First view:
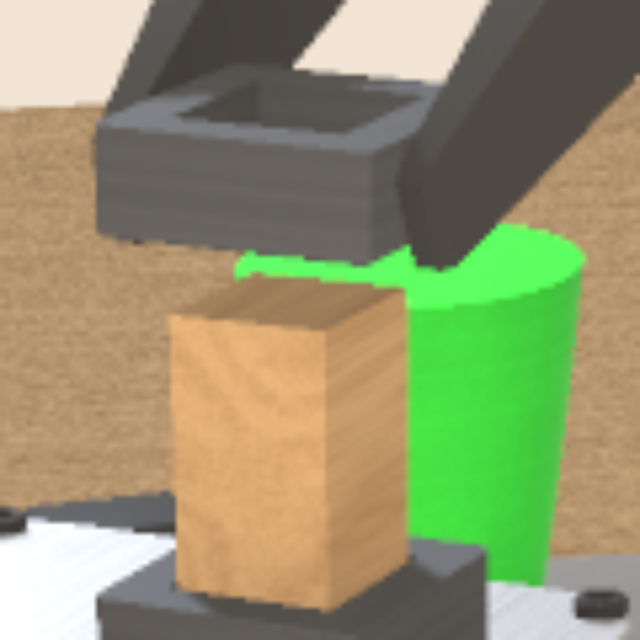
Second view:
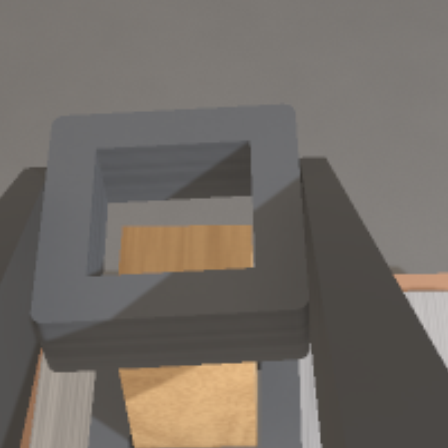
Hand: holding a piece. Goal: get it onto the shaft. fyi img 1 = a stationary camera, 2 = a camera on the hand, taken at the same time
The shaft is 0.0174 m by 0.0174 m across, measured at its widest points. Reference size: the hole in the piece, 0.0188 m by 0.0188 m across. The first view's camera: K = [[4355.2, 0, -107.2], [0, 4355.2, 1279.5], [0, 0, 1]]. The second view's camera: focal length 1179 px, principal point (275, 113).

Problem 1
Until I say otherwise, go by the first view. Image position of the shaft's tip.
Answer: (288, 301)
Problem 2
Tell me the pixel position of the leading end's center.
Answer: (298, 217)
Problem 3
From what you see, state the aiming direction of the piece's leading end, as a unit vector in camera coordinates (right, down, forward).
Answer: [0.03, 0.89, 0.46]
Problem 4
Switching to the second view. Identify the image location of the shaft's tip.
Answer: (184, 278)
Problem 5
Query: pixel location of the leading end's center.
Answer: (180, 259)
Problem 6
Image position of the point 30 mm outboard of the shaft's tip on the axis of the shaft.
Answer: (167, 123)
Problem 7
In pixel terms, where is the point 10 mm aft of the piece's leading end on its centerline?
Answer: (172, 210)
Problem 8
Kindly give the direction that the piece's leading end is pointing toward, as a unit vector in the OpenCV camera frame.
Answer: [0.03, 0.67, 0.74]
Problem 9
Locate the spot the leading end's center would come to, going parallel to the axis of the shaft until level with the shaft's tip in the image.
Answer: (184, 294)
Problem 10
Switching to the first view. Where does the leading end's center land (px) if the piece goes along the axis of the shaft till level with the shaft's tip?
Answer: (299, 294)
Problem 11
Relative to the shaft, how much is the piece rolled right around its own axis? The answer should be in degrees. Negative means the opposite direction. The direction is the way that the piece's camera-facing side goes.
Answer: 2
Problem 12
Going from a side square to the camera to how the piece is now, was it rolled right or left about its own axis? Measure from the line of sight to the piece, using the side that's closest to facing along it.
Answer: Left
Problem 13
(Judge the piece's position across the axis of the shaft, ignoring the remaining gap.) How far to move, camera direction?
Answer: 2.2 mm toward the camera.
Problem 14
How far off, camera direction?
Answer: 2.2 mm too far from the camera.
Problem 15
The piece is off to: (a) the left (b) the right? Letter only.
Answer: b
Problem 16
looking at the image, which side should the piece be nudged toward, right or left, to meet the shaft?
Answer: left
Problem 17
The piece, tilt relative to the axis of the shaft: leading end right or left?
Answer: Left
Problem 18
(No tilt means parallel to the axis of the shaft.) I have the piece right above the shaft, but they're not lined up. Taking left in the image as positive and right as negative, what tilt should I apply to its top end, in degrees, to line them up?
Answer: 2°
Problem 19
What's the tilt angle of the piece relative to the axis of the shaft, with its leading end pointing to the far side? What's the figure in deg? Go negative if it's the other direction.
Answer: 0
